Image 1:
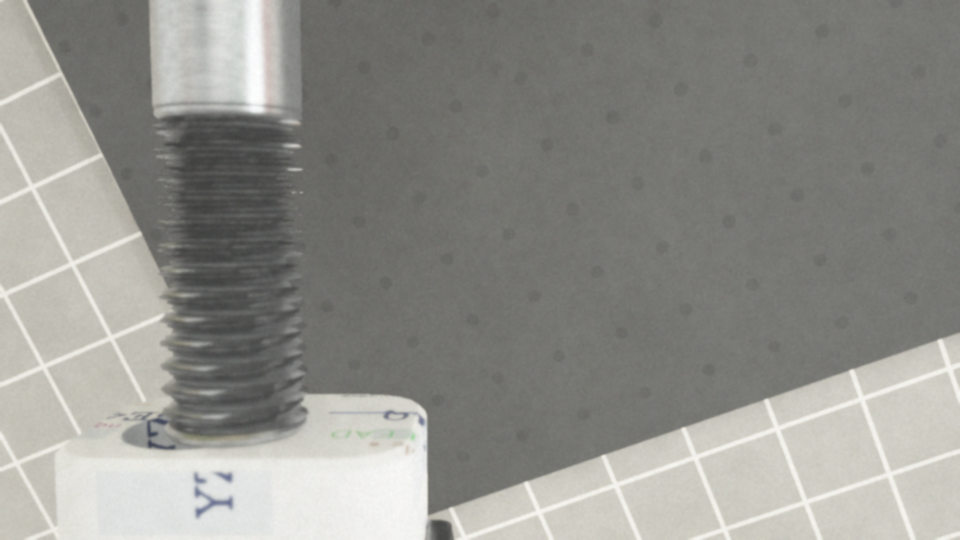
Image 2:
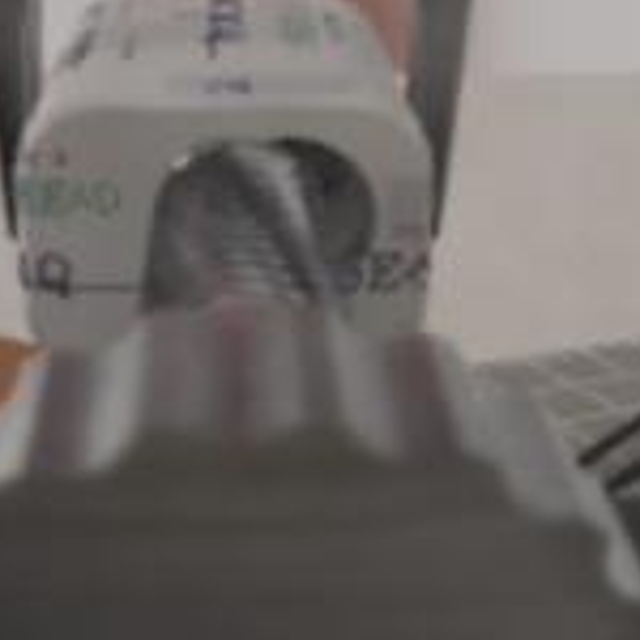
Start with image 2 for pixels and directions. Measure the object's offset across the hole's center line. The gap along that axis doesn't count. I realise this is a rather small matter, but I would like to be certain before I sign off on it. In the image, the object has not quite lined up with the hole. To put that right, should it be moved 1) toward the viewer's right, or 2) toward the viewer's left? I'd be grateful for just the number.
1
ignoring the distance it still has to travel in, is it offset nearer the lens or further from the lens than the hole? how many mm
nearer the lens, 1.2 mm
